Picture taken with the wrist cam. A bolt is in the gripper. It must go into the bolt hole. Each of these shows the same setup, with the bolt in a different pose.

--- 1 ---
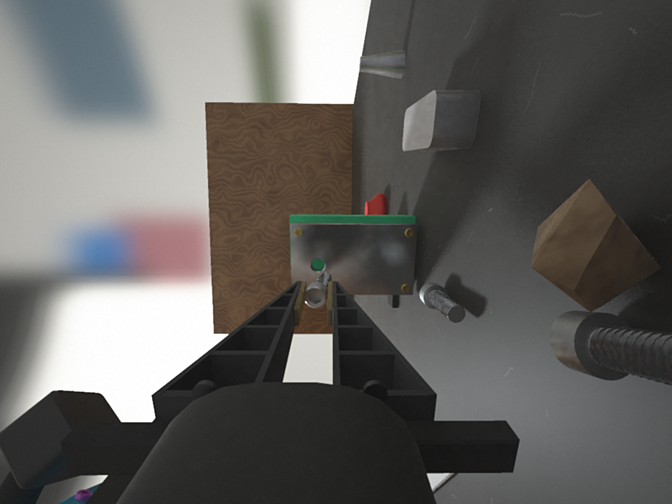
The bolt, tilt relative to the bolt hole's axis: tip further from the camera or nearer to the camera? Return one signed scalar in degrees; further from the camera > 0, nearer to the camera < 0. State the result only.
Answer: -2
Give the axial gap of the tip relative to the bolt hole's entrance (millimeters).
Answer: 13.8

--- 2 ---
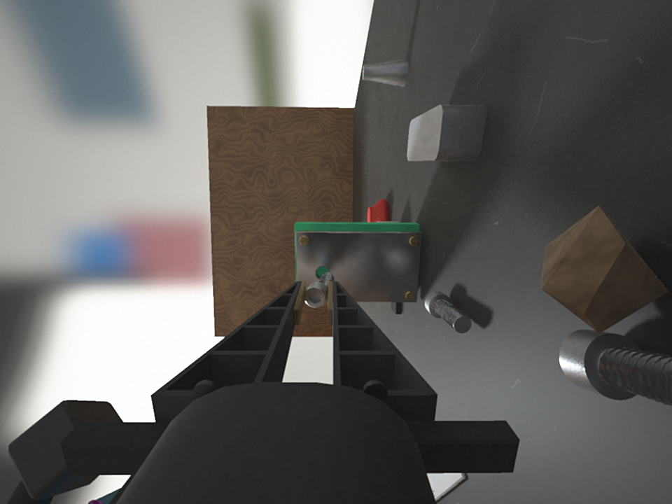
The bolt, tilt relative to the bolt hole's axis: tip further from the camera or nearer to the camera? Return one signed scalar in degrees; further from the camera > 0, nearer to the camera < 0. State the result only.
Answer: -1
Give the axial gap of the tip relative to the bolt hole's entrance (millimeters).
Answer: 14.1

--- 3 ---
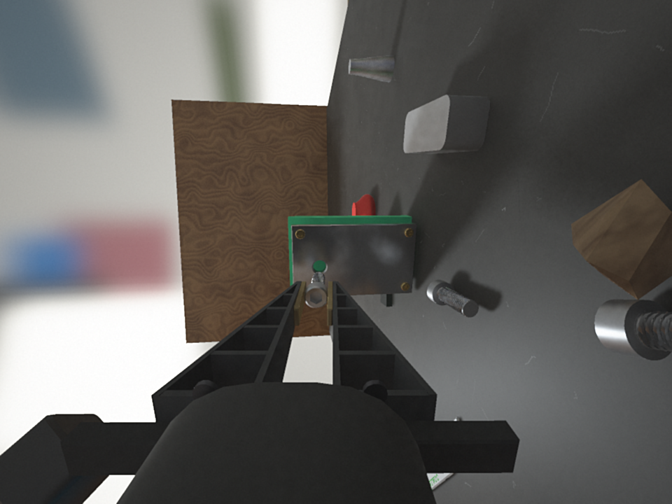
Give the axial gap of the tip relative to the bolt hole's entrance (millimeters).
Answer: 11.9

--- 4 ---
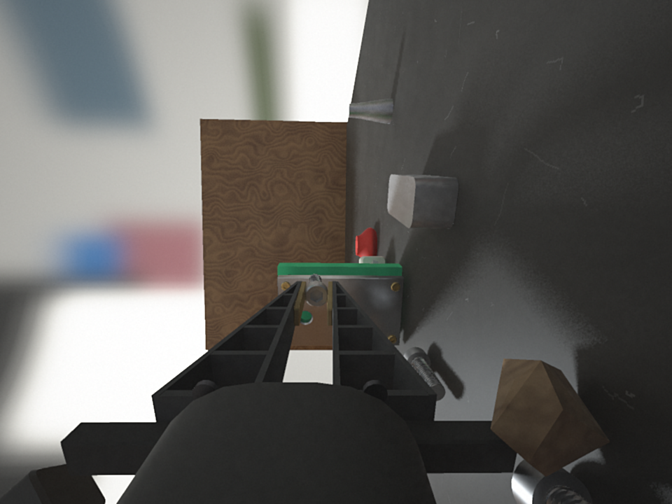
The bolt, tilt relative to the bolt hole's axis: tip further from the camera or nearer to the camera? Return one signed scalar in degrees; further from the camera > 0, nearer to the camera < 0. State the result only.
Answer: 4
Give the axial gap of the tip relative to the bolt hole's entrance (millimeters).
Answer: 7.4

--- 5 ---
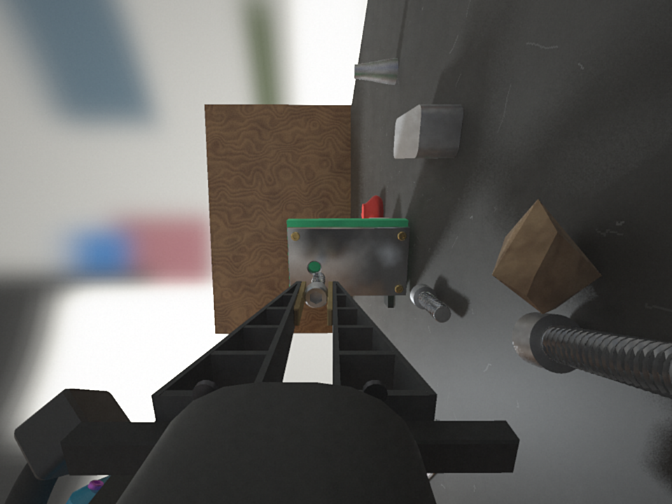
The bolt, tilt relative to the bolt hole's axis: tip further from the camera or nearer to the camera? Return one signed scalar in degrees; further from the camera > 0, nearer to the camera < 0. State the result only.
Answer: 0
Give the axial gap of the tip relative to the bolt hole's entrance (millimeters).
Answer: 20.6

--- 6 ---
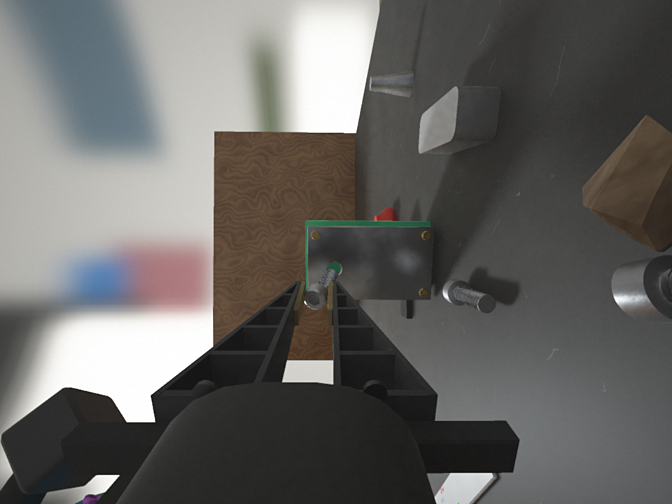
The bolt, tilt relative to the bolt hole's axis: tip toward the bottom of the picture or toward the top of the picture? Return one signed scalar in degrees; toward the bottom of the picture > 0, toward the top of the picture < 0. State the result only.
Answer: -13
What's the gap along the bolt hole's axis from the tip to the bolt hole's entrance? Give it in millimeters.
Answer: Can't tell exactly from nearly end-on: probably 8 to 27 mm. A side view would settle it.

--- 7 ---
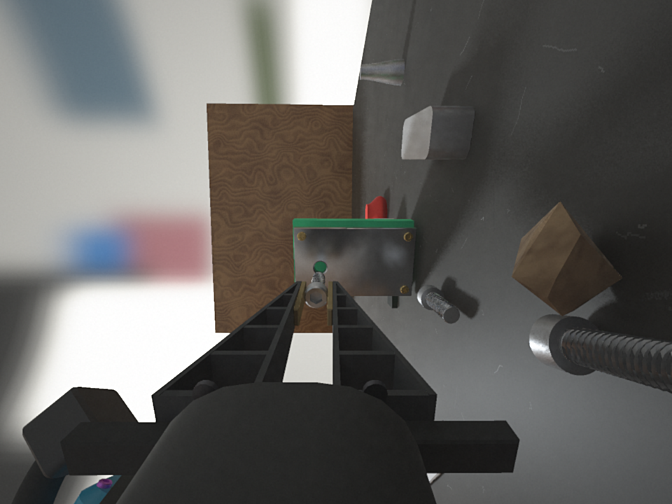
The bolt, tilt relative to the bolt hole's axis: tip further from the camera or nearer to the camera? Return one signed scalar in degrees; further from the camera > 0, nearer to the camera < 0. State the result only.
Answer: 0
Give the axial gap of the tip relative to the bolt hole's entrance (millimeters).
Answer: 20.6

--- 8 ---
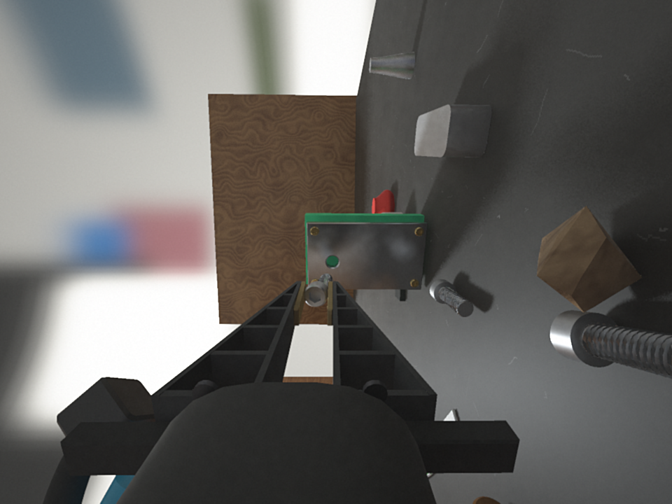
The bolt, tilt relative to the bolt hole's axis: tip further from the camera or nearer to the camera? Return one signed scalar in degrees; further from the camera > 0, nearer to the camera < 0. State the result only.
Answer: 4
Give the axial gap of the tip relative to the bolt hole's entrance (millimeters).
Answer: 25.9
